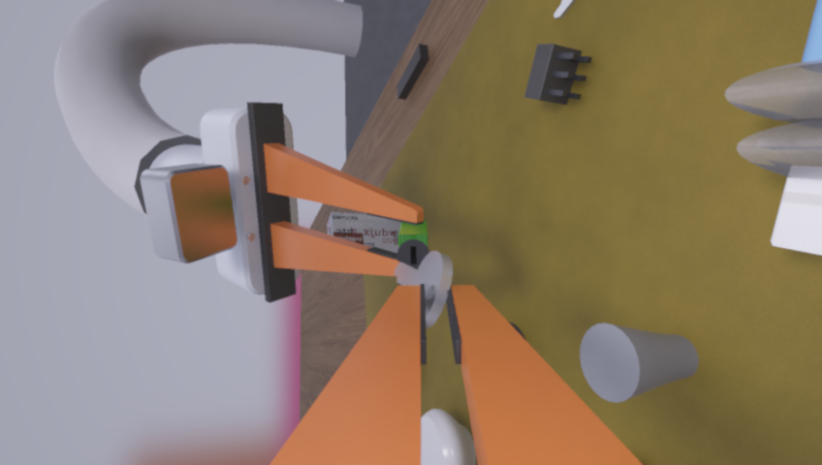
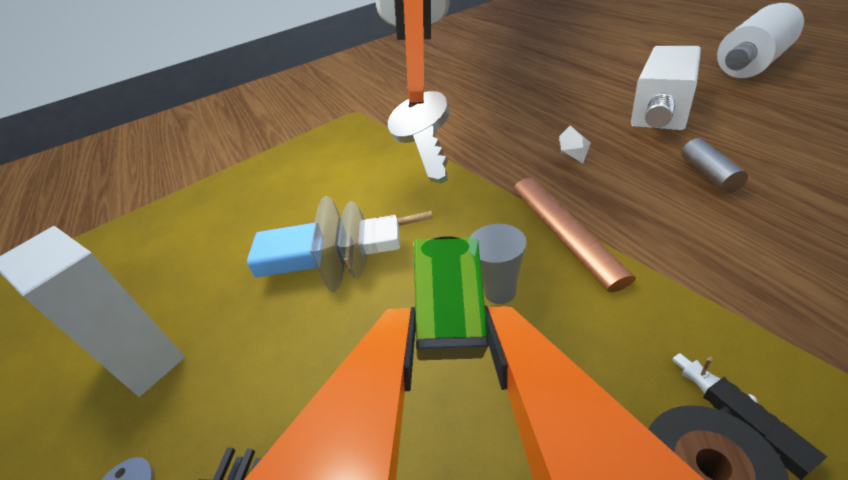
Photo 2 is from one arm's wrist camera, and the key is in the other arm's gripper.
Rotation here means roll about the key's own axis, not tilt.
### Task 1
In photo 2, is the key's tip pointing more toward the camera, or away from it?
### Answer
Toward
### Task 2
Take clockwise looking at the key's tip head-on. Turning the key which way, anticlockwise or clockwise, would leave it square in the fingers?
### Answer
Clockwise
